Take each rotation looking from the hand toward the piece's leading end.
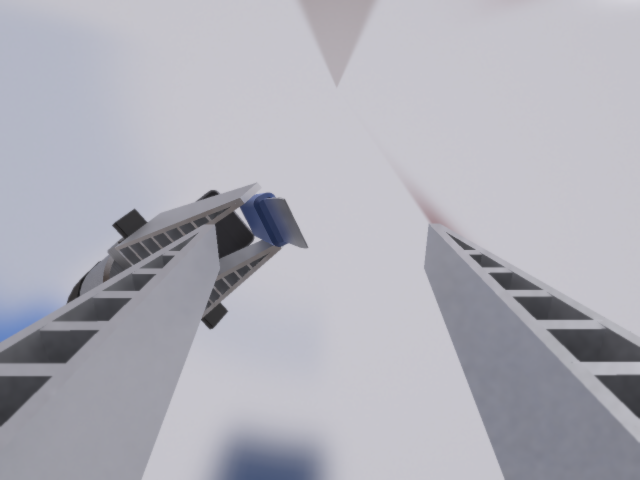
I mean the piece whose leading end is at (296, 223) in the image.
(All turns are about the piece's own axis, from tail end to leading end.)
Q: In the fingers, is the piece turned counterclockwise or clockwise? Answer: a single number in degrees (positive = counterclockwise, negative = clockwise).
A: 13
